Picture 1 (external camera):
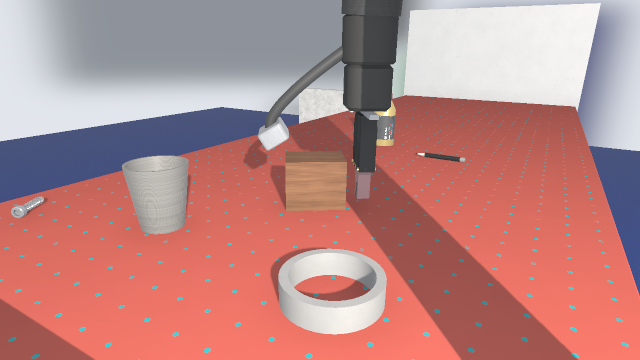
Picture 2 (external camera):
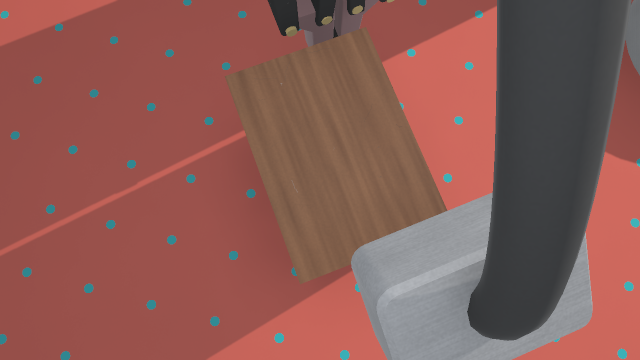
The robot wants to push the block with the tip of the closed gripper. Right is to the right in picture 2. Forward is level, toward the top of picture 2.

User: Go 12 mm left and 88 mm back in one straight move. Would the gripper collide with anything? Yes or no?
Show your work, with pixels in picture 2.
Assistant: Path of the gripper's tip: (329, 47) to (305, 216)
Height above the table: 18 mm to 18 mm
After 13 mm, a finger hits the block at (352, 42).
Answer: Yes
